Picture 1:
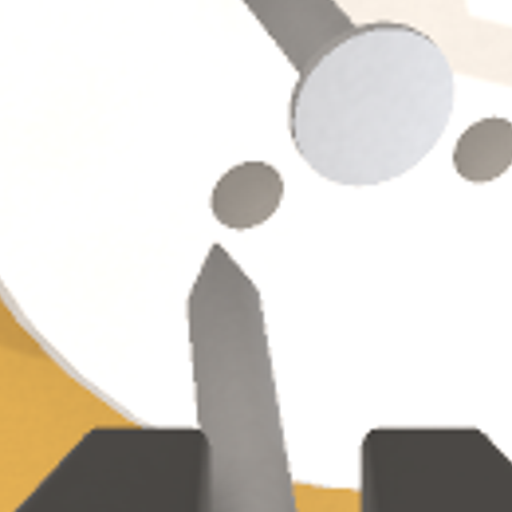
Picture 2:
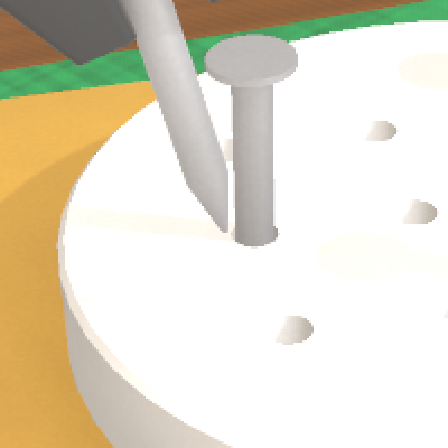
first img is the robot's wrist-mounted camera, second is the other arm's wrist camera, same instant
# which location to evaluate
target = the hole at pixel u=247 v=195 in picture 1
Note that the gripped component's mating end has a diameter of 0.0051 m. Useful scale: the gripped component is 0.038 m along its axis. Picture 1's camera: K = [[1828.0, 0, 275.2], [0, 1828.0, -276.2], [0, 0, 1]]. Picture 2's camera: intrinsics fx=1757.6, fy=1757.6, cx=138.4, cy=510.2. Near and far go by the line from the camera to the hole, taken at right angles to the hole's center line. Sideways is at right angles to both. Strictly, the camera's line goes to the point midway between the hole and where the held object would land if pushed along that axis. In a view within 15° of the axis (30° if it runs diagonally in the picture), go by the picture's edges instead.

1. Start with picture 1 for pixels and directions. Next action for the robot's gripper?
Tilt the gripped component's rear end 11° right and 10° to the far side, pivoting on its tip. Move the gripped component 4 mm right and 7 mm to the far side. Then slide it straight in.

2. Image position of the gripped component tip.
(216, 247)

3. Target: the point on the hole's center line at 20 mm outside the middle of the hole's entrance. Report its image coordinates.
(339, 341)

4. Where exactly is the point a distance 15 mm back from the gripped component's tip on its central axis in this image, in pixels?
(232, 366)

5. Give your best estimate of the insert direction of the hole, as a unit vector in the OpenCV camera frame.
[-0.34, -0.28, 0.90]

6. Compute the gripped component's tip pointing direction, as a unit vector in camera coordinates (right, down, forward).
[-0.10, -0.24, 0.97]

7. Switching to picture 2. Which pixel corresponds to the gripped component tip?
(225, 231)

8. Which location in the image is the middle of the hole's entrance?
(288, 329)

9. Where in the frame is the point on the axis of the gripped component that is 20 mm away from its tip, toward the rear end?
(175, 84)

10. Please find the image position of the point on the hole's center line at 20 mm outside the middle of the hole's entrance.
(287, 188)

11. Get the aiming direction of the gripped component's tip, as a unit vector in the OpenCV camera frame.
[0.31, 0.72, 0.62]

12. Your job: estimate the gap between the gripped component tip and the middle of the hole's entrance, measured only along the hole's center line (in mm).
12

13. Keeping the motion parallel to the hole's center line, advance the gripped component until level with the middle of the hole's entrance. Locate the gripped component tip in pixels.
(228, 316)

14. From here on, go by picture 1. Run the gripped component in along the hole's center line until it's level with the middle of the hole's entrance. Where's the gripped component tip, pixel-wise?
(167, 162)
